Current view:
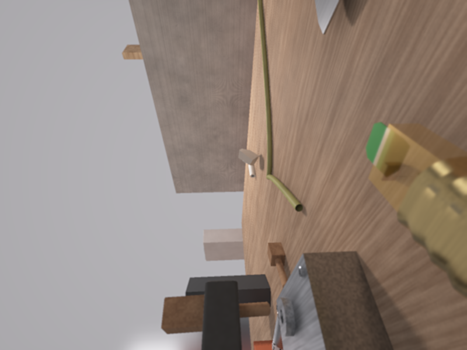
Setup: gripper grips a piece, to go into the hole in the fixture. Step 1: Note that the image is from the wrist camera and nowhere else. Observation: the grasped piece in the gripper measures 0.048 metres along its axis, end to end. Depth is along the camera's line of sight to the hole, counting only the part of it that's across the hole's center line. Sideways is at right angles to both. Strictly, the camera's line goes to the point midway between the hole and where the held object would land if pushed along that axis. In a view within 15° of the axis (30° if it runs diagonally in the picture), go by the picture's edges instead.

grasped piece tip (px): x=269, y=308
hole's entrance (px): x=281, y=316
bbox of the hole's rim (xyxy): [280, 309, 283, 323]
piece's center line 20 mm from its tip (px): x=226, y=311
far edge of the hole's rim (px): x=280, y=316
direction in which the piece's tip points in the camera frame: [1.00, -0.03, 0.07]
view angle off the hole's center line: 79°
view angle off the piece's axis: 81°
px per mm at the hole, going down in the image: 2.4
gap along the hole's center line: 6.6 mm
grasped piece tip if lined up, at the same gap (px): x=268, y=317
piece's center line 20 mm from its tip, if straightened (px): x=226, y=310
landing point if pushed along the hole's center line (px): x=283, y=307
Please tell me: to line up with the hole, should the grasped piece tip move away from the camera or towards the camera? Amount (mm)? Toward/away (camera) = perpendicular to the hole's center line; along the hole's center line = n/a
Hard to tell from this view: somewhere between 2.0 mm away and 13.0 mm away. A closer look or another angle would help.
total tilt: 1°
